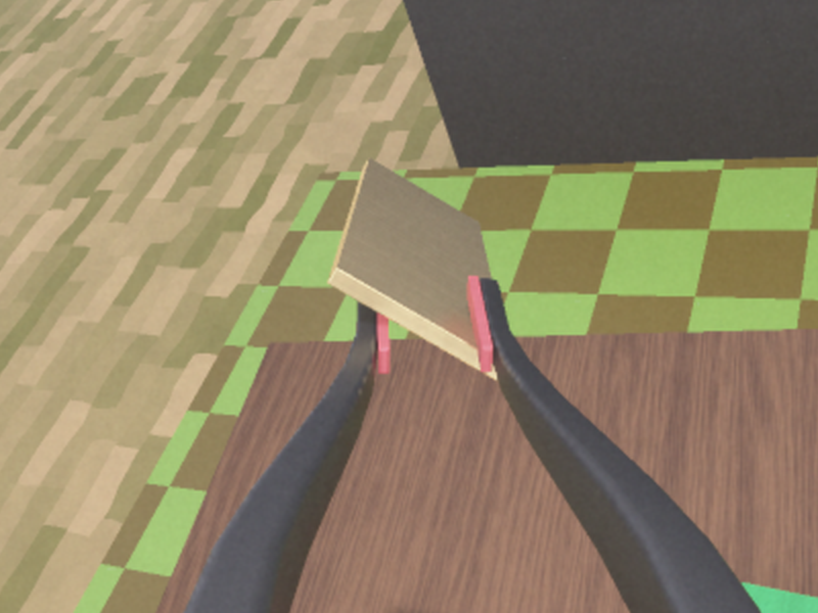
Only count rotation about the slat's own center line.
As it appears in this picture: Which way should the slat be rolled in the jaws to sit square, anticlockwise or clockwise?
anticlockwise
